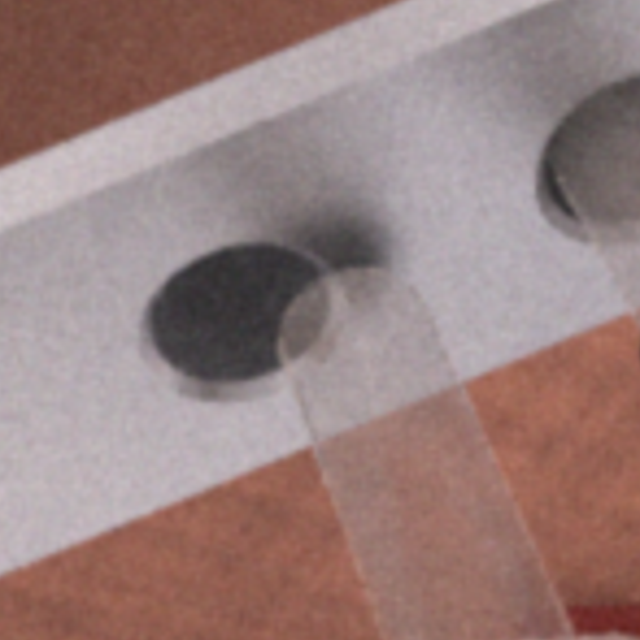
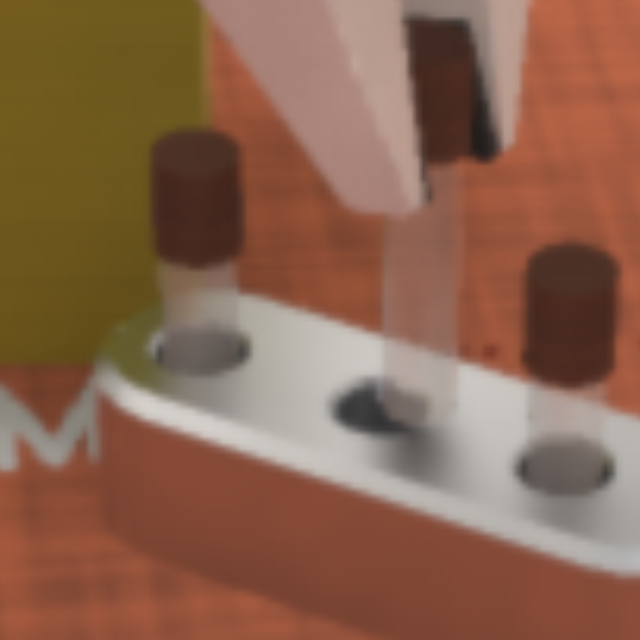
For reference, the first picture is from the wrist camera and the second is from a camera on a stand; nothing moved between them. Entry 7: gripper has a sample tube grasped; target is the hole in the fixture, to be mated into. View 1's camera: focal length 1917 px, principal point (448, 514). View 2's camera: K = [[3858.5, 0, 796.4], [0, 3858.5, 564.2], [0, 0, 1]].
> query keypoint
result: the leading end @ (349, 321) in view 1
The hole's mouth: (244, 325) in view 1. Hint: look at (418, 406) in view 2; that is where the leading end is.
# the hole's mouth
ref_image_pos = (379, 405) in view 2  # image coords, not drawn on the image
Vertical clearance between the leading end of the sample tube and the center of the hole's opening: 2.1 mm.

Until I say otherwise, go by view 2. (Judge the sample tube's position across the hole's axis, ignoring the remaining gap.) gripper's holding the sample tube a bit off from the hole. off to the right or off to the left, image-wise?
to the right

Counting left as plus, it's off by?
-4.2 mm

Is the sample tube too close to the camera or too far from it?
Too close

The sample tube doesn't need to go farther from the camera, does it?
Yes, it does.
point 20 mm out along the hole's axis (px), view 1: (343, 608)
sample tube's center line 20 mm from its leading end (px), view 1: (465, 607)
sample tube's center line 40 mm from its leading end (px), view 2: (424, 81)
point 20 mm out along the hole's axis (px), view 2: (381, 249)
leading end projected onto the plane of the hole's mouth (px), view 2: (418, 422)
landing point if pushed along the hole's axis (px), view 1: (339, 296)
